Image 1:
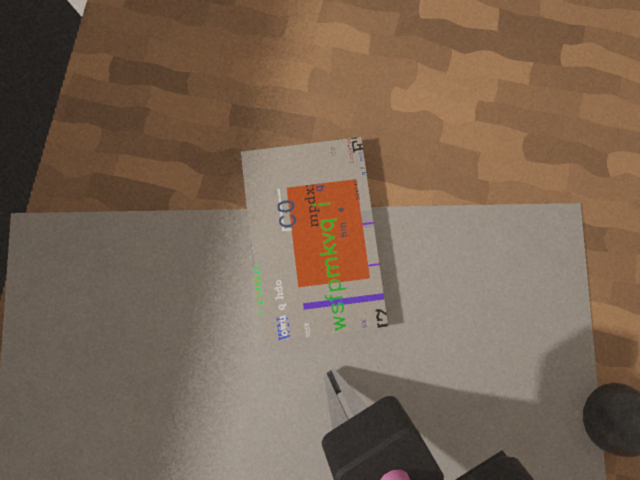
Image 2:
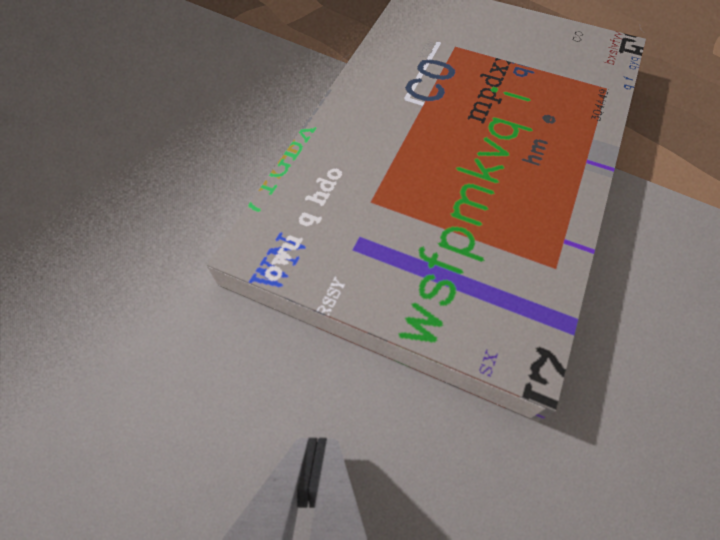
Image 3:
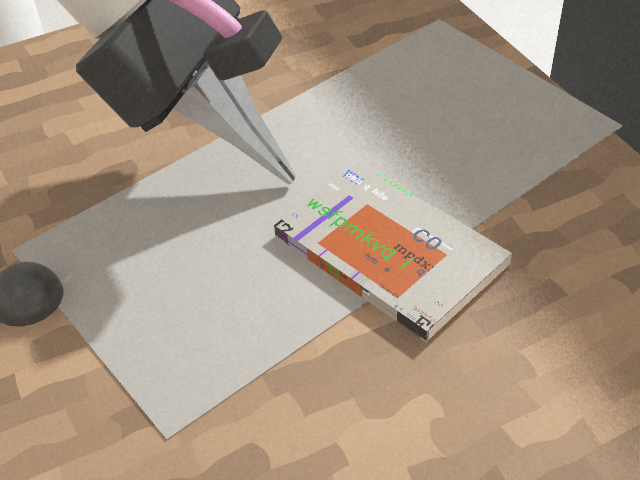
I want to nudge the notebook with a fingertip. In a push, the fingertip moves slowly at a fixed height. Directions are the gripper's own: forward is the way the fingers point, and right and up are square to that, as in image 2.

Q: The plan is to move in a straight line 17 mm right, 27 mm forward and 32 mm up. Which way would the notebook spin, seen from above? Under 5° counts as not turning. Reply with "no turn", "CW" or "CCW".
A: no turn

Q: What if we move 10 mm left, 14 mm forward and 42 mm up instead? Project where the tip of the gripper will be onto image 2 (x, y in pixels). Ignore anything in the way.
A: [282, 251]

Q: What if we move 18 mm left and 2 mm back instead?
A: [235, 447]

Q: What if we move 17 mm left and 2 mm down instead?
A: [245, 450]
